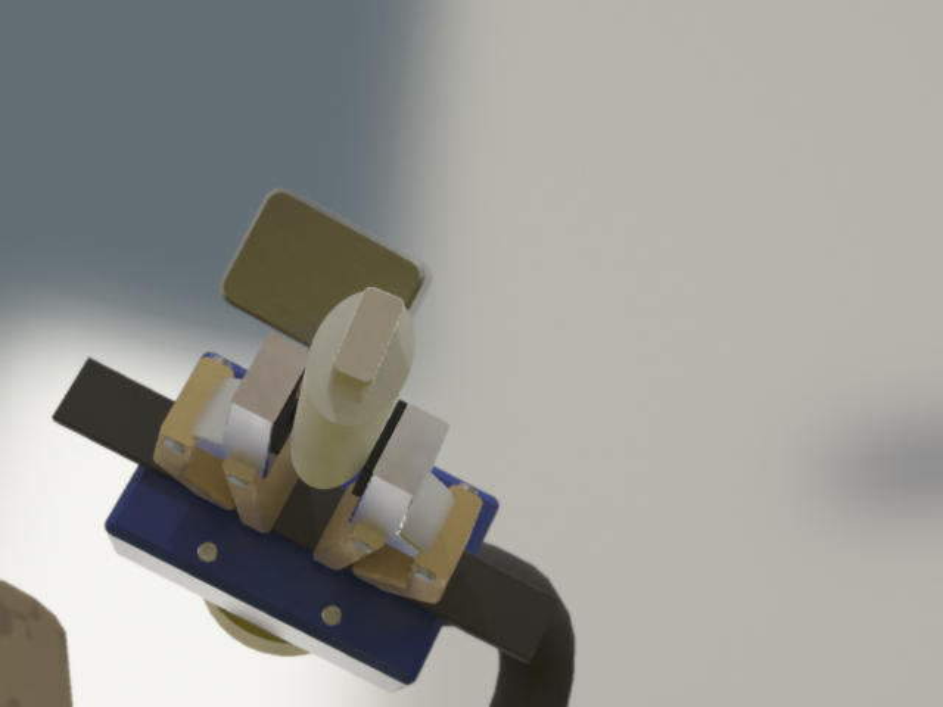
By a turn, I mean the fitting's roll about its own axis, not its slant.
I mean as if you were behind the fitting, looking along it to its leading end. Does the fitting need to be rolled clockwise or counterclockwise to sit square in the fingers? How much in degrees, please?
Counterclockwise, 5°
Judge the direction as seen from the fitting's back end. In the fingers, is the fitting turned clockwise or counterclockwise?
Clockwise
